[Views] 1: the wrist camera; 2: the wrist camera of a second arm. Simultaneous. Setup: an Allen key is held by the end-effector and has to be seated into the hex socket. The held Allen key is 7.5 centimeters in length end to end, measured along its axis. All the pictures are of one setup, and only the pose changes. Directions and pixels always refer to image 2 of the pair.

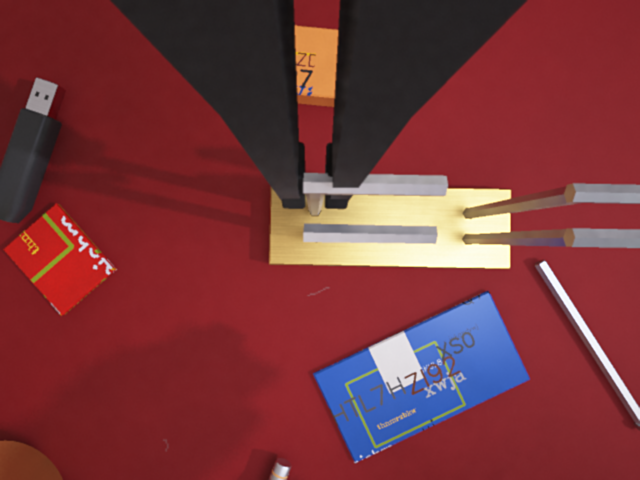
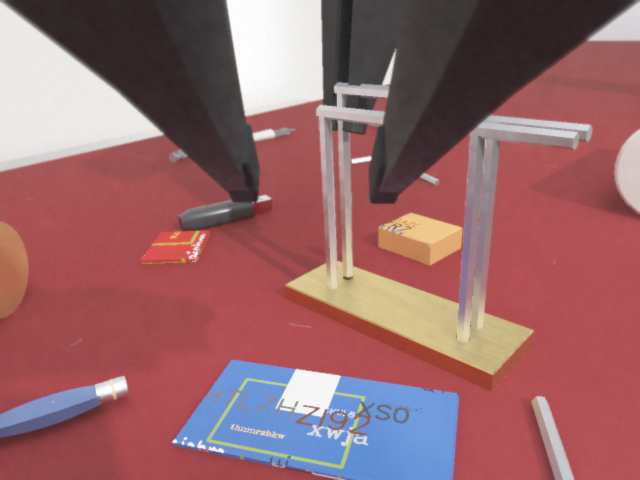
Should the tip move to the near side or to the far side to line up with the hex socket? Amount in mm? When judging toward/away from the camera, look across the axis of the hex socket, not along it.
Near side, 0.1 mm

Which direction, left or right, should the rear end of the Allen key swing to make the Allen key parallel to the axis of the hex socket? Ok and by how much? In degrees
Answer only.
0.0°

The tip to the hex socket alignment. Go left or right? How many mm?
Left, 0.1 mm

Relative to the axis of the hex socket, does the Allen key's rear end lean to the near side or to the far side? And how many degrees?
0.0°
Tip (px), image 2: [348, 275]
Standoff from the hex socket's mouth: 1.0 mm

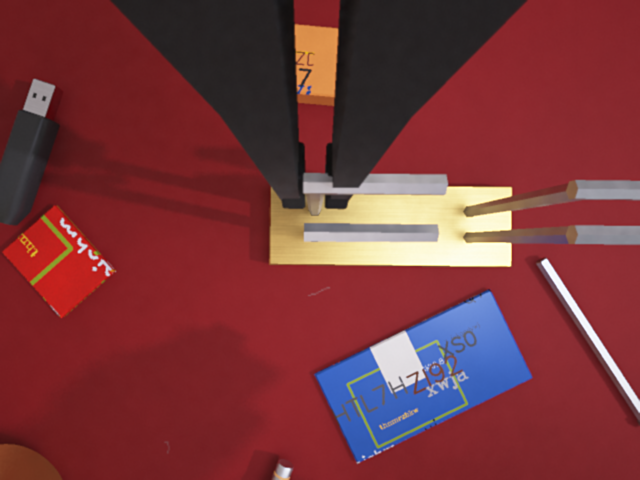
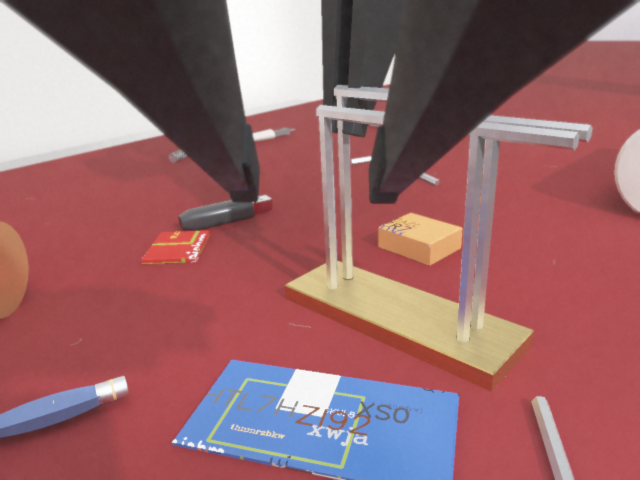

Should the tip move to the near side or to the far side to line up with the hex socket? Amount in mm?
0.0 mm

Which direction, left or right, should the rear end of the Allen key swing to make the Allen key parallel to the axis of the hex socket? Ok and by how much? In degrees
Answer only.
0.0°

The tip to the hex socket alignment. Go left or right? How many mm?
0.0 mm

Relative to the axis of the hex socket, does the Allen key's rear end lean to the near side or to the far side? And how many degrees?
0.0°
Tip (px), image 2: [348, 277]
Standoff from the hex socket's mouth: 0.2 mm

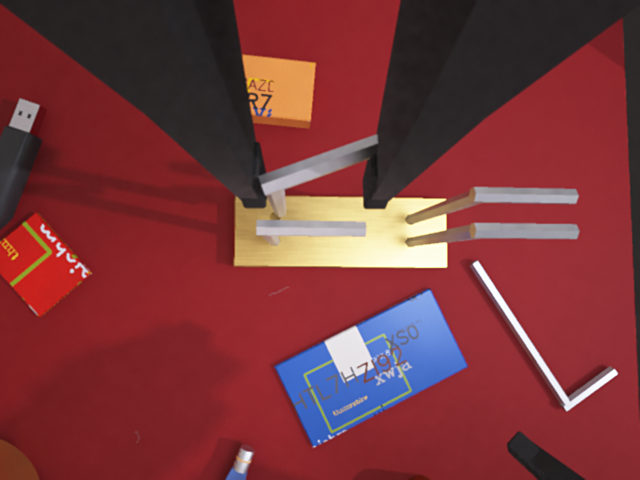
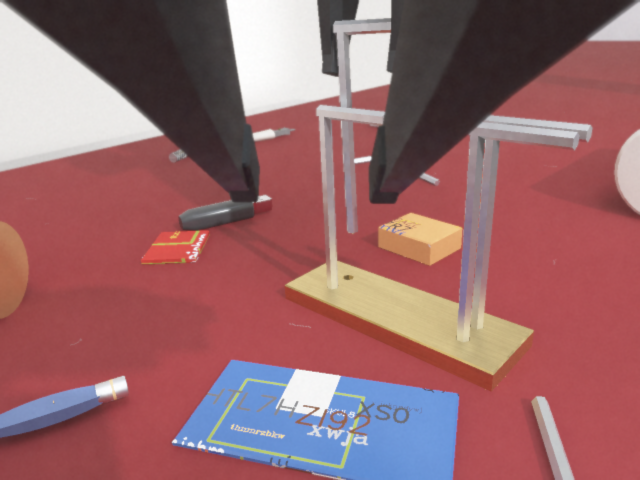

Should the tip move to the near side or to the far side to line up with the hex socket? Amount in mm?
Far side, 1.6 mm

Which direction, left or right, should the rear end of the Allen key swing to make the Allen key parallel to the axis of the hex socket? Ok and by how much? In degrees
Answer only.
Right, 1.4°

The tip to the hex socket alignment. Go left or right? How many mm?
Left, 2.3 mm

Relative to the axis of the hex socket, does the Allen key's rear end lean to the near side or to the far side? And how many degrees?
Near side, 1.6°
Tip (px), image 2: [352, 231]
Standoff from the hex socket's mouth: 20.9 mm
